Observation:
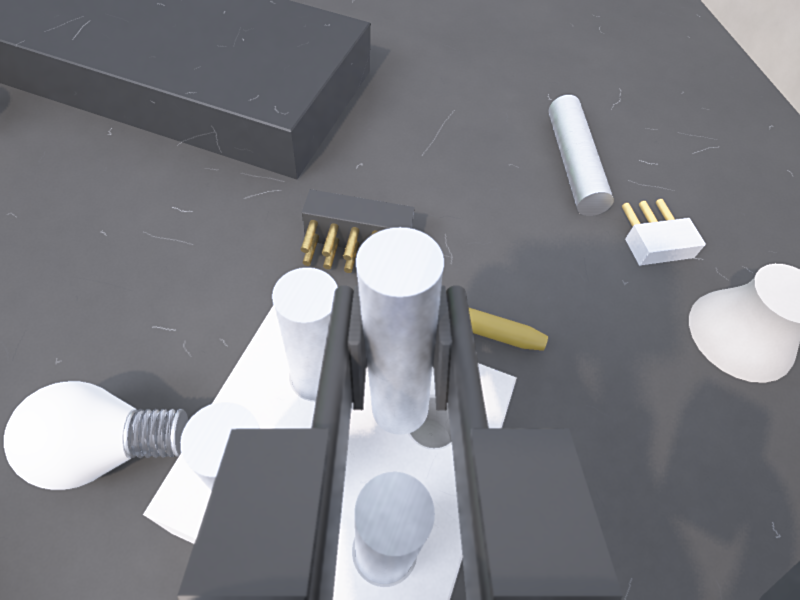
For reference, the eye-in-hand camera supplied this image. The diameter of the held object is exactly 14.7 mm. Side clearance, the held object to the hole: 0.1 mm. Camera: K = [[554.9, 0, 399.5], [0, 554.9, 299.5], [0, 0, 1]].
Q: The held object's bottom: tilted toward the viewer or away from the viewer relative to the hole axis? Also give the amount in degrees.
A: toward, 1 degree
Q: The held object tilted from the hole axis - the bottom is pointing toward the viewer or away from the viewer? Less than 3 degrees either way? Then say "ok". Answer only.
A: ok
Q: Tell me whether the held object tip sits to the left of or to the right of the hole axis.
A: left
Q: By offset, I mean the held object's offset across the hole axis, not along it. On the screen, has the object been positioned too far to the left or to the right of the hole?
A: It has been positioned too far to the left.
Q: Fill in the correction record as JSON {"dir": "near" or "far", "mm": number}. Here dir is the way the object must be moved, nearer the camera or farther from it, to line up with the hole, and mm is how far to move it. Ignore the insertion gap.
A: {"dir": "far", "mm": 4}
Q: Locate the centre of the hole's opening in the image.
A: (433, 421)
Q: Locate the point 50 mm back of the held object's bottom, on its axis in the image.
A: (399, 298)
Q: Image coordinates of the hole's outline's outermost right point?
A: (459, 428)
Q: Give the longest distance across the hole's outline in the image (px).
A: 53 px
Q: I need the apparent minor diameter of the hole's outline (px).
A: 50 px
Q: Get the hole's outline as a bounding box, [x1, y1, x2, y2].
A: [407, 396, 459, 447]
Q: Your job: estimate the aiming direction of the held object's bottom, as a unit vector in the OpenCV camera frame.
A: [0.00, 0.56, 0.83]
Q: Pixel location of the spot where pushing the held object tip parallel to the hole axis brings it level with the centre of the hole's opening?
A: (397, 424)
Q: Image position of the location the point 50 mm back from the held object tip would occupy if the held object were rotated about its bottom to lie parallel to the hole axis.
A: (417, 305)
